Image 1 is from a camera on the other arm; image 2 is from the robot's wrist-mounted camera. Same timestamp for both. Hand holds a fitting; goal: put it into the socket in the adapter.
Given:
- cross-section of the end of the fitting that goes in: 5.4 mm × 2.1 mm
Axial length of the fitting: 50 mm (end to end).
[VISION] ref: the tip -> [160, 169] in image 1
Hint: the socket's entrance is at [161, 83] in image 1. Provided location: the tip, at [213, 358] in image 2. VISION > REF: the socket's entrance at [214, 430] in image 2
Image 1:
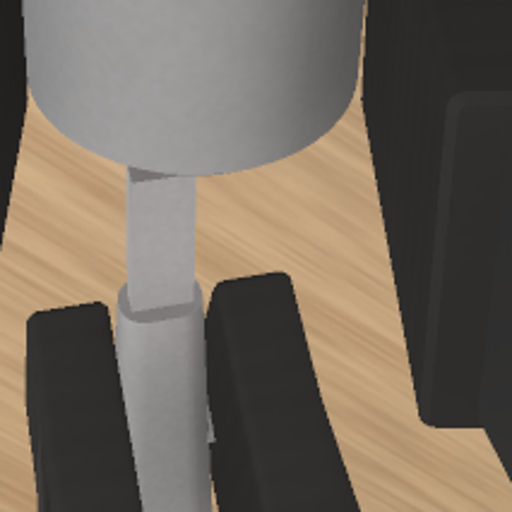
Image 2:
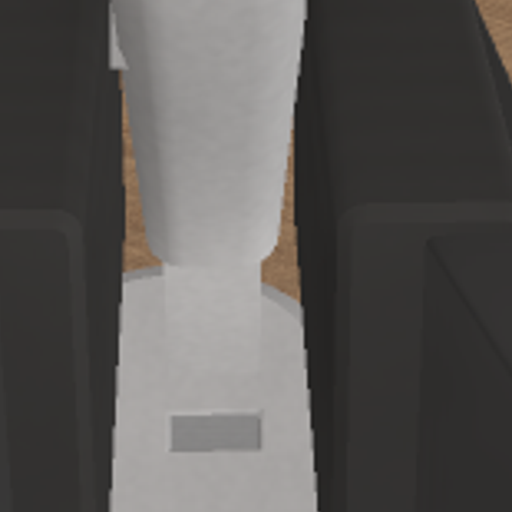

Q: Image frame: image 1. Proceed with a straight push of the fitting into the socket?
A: Yes. It's lined up and straight, so push it straight in.
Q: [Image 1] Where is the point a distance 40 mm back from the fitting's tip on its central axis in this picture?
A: [159, 489]
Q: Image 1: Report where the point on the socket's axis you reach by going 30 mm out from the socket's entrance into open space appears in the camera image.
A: [159, 348]
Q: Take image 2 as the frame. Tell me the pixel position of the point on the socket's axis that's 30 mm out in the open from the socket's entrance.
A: [212, 155]
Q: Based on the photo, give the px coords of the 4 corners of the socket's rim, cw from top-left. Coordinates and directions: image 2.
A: [170, 413], [258, 412], [259, 446], [170, 448]
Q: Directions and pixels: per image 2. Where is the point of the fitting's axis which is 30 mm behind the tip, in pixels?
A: [210, 52]
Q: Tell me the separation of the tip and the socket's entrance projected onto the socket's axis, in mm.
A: 9 mm
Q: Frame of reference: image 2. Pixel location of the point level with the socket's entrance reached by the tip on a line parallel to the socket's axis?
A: [214, 430]
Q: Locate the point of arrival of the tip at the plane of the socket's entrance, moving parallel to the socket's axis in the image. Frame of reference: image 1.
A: [161, 83]
